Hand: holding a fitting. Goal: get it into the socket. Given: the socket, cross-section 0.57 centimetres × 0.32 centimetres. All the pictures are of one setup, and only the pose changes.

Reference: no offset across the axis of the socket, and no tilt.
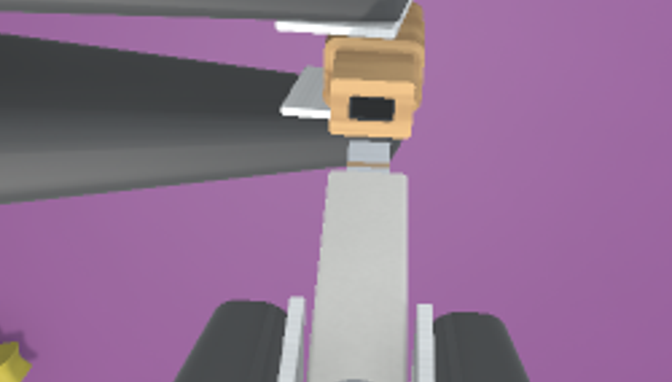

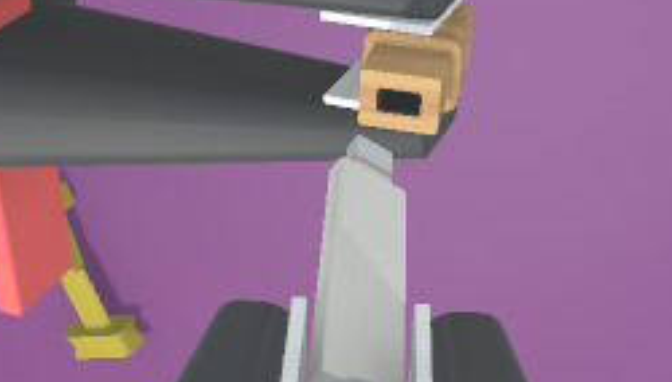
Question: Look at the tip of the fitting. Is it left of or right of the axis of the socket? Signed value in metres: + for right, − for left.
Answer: -0.0013

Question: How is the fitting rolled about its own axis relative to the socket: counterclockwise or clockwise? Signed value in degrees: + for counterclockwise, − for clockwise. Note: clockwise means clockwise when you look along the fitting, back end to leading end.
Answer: -30

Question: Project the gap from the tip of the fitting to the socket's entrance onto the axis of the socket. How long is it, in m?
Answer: 0.0138 m

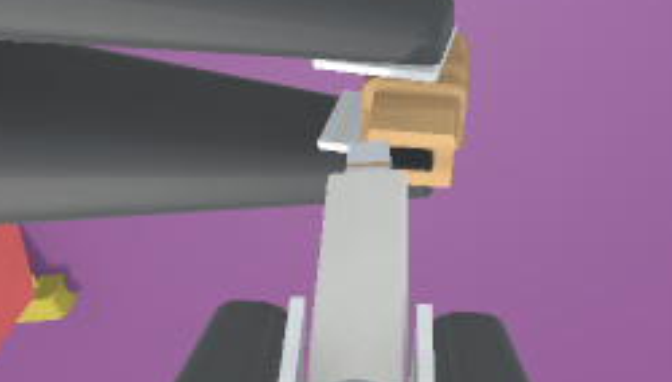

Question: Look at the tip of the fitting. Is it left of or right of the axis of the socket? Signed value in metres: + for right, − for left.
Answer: -0.0053

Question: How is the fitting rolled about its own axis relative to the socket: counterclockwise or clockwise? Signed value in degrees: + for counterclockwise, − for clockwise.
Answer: 7

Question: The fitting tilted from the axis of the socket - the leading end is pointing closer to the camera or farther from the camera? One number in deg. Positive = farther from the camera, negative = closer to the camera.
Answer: 6

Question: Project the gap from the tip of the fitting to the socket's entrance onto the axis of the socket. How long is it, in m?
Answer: 0.0033 m

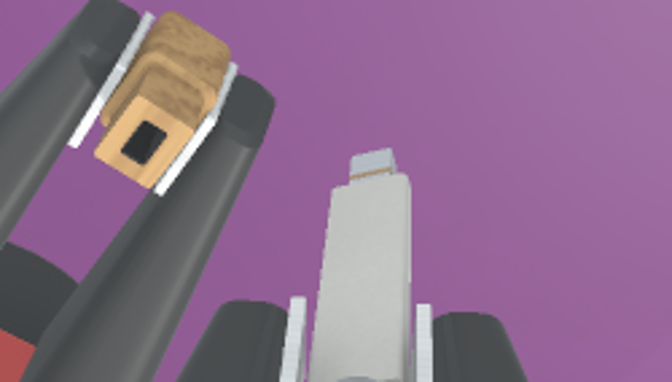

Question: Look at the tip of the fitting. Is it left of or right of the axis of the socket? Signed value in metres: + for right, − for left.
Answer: 0.0292

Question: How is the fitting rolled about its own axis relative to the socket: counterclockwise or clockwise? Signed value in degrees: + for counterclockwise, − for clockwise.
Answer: -37

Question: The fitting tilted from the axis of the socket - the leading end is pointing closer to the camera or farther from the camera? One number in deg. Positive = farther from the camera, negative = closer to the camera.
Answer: 1

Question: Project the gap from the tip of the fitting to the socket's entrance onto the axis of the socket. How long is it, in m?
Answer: 0.0009 m

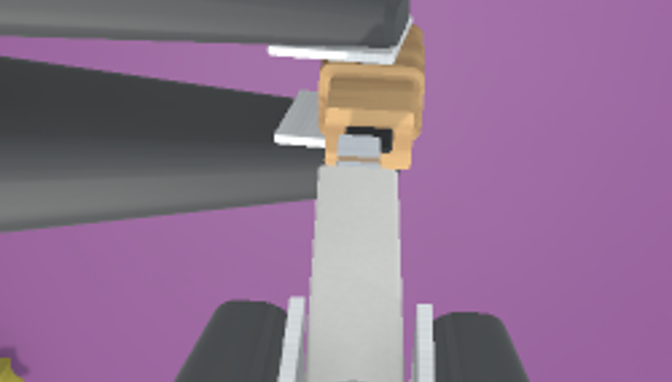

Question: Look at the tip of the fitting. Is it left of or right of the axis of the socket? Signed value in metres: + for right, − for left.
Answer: -0.0013

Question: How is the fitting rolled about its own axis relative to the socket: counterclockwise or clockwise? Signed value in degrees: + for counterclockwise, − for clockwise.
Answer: -2

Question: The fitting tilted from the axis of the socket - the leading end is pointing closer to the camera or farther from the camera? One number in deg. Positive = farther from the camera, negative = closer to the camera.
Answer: -1

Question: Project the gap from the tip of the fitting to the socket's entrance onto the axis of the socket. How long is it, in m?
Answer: 0.0020 m

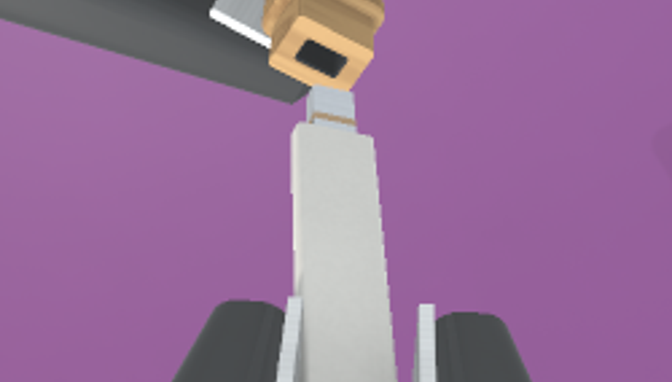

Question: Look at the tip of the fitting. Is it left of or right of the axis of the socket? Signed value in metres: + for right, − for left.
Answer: 0.0012

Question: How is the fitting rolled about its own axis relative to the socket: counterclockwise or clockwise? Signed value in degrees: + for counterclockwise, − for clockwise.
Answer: 12

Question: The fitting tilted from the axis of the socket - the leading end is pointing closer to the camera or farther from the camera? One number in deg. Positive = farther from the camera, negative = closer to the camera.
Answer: -7

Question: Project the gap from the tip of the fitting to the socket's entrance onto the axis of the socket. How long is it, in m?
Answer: 0.0085 m

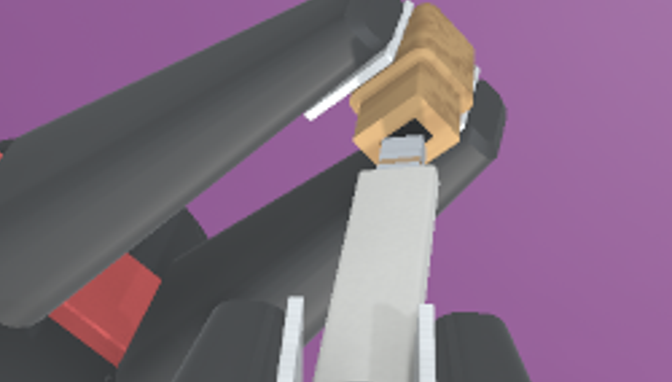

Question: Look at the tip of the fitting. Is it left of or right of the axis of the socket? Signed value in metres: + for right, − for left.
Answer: -0.0001

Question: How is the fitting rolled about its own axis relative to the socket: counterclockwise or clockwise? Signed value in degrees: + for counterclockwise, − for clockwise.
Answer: -31

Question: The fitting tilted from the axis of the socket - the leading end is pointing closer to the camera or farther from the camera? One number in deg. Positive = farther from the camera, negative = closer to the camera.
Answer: 0

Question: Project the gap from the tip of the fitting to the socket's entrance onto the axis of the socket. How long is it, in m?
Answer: 0.0014 m

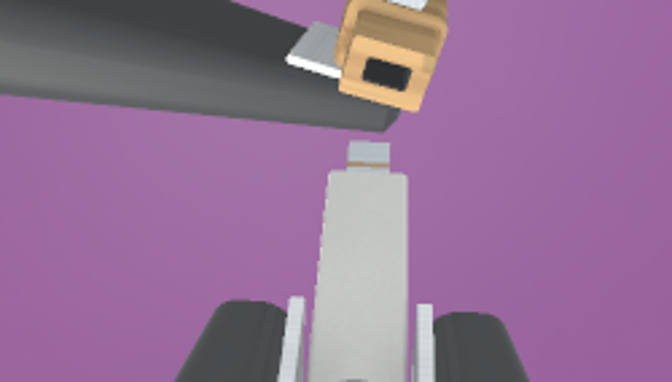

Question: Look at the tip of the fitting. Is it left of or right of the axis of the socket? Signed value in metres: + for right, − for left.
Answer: -0.0011

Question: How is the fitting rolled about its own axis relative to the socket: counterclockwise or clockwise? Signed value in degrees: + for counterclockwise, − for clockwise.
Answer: 13

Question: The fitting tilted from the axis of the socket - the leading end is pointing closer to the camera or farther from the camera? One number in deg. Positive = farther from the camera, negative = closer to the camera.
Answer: -1

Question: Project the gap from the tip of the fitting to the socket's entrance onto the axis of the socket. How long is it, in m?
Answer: 0.0103 m
